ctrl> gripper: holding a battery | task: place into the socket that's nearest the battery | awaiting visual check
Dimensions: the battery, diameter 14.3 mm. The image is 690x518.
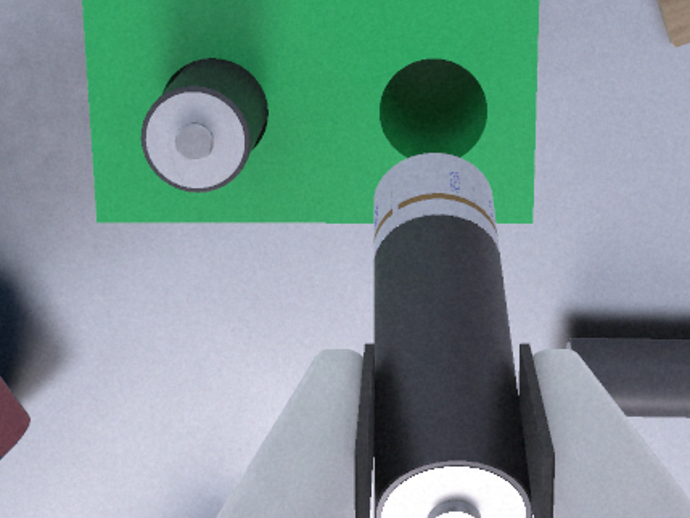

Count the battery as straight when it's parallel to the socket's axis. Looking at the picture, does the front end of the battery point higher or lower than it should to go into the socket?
higher

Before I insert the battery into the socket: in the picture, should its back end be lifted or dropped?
Lifted

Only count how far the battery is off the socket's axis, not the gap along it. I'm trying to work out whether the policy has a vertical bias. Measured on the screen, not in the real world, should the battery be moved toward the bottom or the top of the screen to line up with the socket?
Top

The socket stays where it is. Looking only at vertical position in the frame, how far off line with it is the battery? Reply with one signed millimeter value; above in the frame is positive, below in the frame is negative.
-3.6 mm

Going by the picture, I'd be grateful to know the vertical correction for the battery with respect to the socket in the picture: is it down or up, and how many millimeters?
Up, 3.6 mm
